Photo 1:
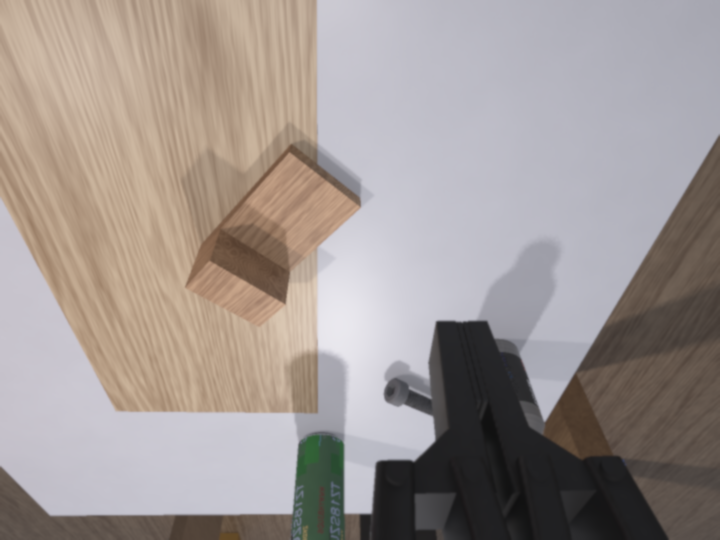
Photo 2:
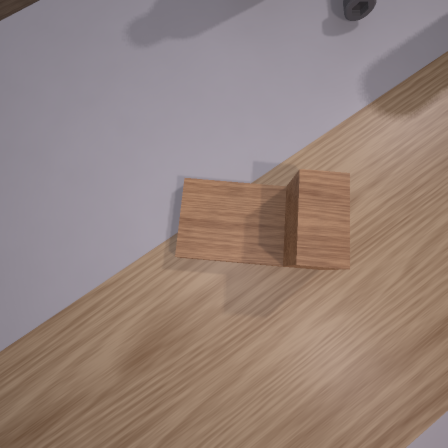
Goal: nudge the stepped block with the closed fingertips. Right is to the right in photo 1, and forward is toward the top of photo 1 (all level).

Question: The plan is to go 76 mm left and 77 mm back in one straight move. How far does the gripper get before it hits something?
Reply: All the way
